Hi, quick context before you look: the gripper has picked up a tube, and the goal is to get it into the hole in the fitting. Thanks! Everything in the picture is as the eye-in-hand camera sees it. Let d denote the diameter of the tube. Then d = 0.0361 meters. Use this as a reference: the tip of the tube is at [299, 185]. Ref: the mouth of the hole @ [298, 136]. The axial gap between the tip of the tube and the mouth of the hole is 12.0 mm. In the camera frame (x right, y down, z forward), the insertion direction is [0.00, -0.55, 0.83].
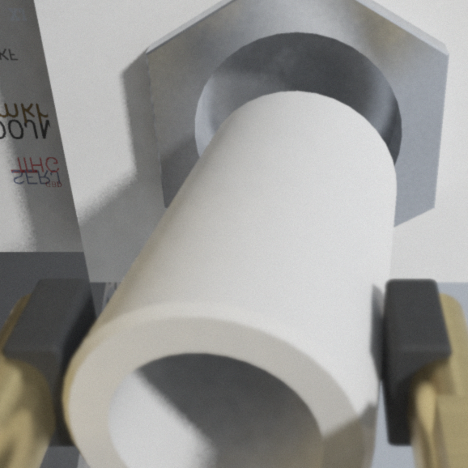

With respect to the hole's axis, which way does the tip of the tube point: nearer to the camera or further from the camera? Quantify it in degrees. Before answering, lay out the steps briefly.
Tip at [299, 185]
50 mm back along its center line: [244, 350]
If it were straight, that would be at [291, 359]
The difference has a component of 4.6 px nearer to the camera
At about 5.9 px/mm, that's 4.6 / 5.9 = 0.8 mm
Its tail end leans asin(0.8 / 50) = 1° that way, so its tip points further from the camera
Answer: further, 1°
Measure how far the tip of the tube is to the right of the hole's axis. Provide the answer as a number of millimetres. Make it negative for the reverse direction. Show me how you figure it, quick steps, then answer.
Tip at [299, 185], hole at [298, 136]
Gap along the axis ≈ 12.0 mm
Pushed straight in, it lands at [300, 158]
Its miss has a component of 2.9 px to the right
Scale that way ≈ 5.07 px/mm
Offset = 2.9 / 5.07 = 0.6 mm
Answer: 0.6
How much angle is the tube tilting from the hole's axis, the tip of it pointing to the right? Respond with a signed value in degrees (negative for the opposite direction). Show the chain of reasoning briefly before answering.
Tip at [299, 185]
50 mm back along its center line: [244, 350]
If it were straight, that would be at [291, 359]
The difference has a component of 47.1 px to the left
At about 7.63 px/mm, that's 47.1 / 7.63 = 6.2 mm
Its tail end leans asin(6.2 / 50) = 7° that way, so its tip points to the right
Answer: 7
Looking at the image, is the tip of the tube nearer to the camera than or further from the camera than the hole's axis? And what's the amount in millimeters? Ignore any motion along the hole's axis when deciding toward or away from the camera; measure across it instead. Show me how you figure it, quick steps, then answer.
Tip at [299, 185], hole at [298, 136]
Gap along the axis ≈ 12.0 mm
Pushed straight in, it lands at [300, 158]
Its miss has a component of 21.8 px further from the camera
Scale that way ≈ 4.69 px/mm
Offset = 21.8 / 4.69 = 4.6 mm
Answer: further, 4.6 mm
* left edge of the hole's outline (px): [194, 130]
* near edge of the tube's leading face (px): [304, 91]
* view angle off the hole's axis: 23°
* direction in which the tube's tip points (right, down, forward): [0.12, -0.53, 0.84]
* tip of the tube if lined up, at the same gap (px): [297, 162]
